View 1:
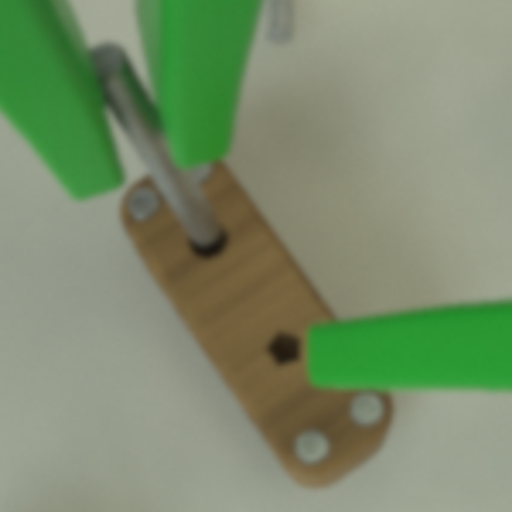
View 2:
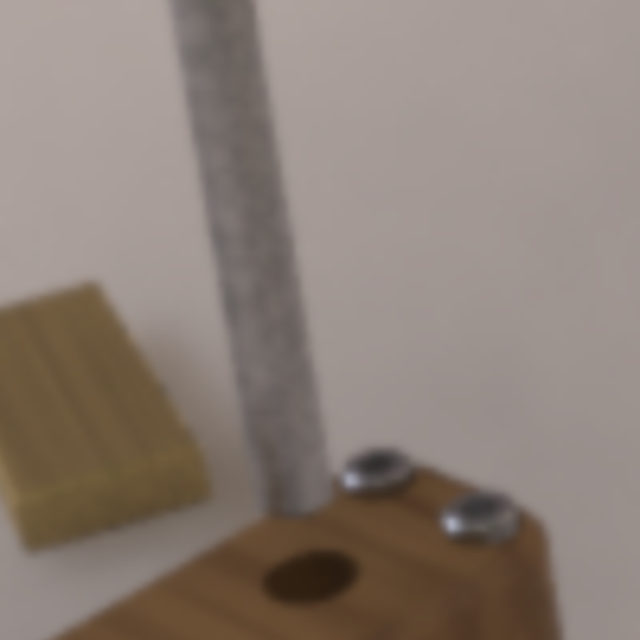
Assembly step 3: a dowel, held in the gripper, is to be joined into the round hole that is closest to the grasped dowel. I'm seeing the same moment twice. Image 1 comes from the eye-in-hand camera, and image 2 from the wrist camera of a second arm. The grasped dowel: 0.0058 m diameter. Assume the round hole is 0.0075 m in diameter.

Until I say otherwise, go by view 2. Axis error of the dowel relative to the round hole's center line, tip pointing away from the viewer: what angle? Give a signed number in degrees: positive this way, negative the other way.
-5
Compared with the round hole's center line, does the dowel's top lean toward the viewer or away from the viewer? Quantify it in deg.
5 degrees away
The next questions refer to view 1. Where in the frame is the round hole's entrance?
[207, 239]
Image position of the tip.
[204, 229]
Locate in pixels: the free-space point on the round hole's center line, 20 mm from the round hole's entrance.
[196, 205]
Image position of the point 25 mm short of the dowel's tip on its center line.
[175, 181]
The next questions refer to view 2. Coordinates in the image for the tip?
[296, 503]
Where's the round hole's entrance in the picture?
[311, 577]
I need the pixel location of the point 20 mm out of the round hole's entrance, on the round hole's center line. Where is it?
[266, 341]
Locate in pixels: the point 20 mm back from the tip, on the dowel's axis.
[253, 250]
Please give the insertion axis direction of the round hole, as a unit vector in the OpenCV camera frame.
[0.13, 0.86, 0.49]
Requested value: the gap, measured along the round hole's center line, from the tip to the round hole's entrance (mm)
6.5
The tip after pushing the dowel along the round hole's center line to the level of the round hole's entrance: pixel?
[310, 577]
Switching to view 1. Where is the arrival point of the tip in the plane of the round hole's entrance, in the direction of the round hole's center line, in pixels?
[207, 239]
